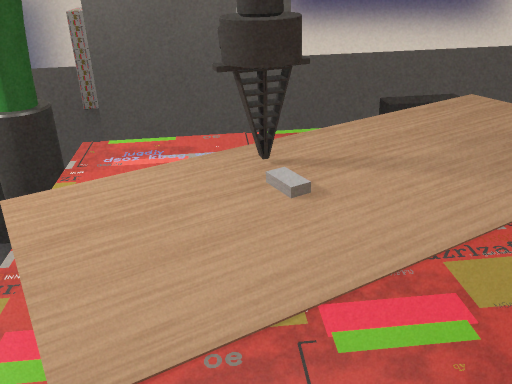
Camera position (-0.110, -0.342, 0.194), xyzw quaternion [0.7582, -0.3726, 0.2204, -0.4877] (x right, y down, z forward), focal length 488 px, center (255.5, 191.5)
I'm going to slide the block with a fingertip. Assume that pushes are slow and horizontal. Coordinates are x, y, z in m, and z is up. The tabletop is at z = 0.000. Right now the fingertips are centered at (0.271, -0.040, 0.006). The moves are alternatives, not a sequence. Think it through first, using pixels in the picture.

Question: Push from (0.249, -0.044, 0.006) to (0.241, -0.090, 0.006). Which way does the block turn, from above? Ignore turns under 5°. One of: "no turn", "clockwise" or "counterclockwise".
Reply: Center of mass: (287, 181)
Path: (253, 163) to (285, 176)
Looking along the push, its line passes 0.006 m left of the center of mass.
Pushing on the left turns it clockwise.
Answer: clockwise

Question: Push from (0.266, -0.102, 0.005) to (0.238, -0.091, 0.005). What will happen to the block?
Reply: Center of mass: (287, 181)
Path: (309, 172) to (284, 178)
Looking along the push, its line passes 0.009 m right of the center of mass.
Pushing on the right turns it counterclockwise.
Answer: It slides, and turns counterclockwise by about 20° (seen from above).

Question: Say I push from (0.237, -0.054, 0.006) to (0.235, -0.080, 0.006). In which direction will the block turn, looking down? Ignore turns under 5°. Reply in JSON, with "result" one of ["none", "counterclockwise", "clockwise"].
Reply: Center of mass: (287, 181)
Path: (253, 169) to (273, 176)
The line of the push goes through the center of mass.
That leaves almost no lever to turn it.
Answer: {"result": "none"}
